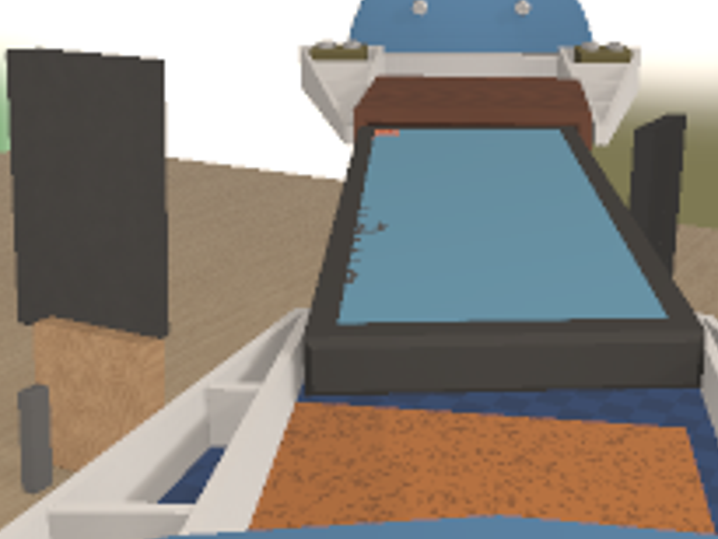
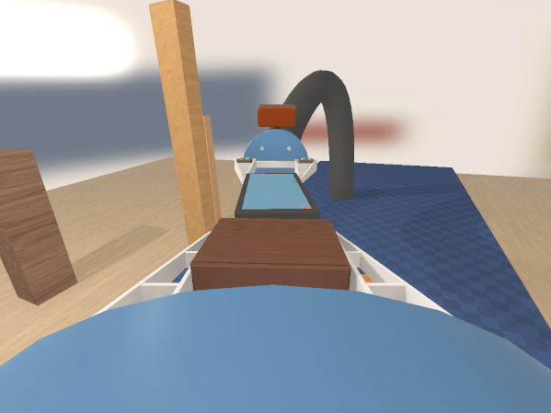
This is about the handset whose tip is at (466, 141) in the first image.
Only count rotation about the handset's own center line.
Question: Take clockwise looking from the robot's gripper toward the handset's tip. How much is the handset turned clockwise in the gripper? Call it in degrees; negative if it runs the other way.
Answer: 0
